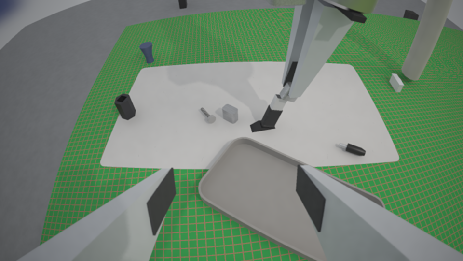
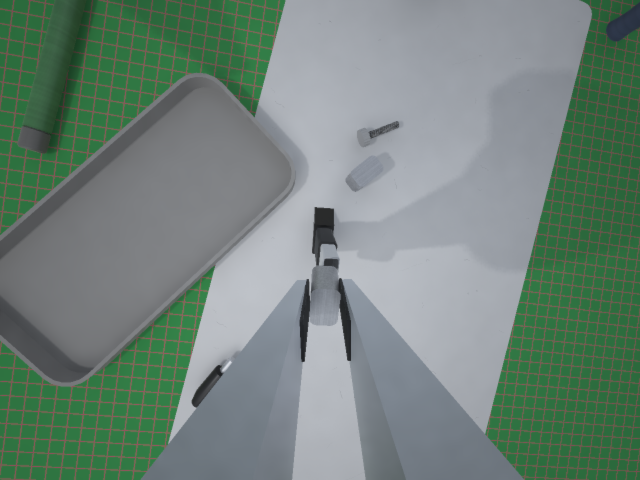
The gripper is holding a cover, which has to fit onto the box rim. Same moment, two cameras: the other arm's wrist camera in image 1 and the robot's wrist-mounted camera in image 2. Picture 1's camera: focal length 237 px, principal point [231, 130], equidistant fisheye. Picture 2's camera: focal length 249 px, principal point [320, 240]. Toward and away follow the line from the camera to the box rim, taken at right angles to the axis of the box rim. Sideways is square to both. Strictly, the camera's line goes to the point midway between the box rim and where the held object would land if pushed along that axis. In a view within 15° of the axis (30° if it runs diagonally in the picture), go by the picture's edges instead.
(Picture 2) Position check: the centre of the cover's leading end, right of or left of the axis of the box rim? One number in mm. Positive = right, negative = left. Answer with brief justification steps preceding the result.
Leading end at [323, 282], box rim at [330, 271]
Gap along the axis ≈ 2.0 mm
Pushed straight on, it lands at [323, 280]
Its miss has a component of 8.4 px left
Scale that way ≈ 1.92 px/mm
Offset = 8.4 / 1.92 = 4.4 mm
So: -4.4
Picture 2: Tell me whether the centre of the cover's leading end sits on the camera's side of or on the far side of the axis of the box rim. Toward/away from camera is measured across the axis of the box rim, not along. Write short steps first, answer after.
Picture 2: leading end at [323, 282], box rim at [330, 271]
Picture 1: leading end at [286, 97], box rim at [281, 96]
Let g be the gap along the axis, d the offset away from picture 2's camera, and s the offset to the right in picture 2
s ≈ -4.4 mm
In picture 2 it looks 5.0 mm out along the axis: 0.46 g + 0.89 d + 0.03 s = 5.0
In picture 1 it looks 2.2 mm out along the axis: 0.85 g + 0.41 d + 0.33 s = 2.2
Solving: g = 2.0 mm, d = 4.7 mm
So: Far side
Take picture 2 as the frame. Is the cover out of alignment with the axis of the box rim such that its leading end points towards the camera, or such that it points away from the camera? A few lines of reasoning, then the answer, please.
If it were straight, the cover would be seen about 29° from end-on
It's seen about 36° from end-on
Its tail end leans 36 - 29 = 7° away from the camera, so its leading end points towards the camera
So: Towards
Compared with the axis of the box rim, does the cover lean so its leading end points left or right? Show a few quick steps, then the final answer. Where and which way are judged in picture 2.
Leading end at [323, 282]
10 mm back along its center line: [324, 295]
If it were straight, that would be at [325, 293]
The difference has a component of 1.8 px left
At about 2.08 px/mm, that's 1.8 / 2.08 = 0.9 mm
Its tail end leans asin(0.9 / 10) = 5° that way, so its leading end points right
So: Right
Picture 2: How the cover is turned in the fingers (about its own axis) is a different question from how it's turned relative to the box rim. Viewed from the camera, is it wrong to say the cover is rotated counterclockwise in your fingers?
Yes
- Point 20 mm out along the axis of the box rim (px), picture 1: [288, 84]
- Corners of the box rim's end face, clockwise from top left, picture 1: [274, 93], [286, 95], [288, 99], [276, 98]
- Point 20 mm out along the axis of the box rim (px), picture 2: [335, 291]
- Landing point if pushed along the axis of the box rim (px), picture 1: [286, 98]
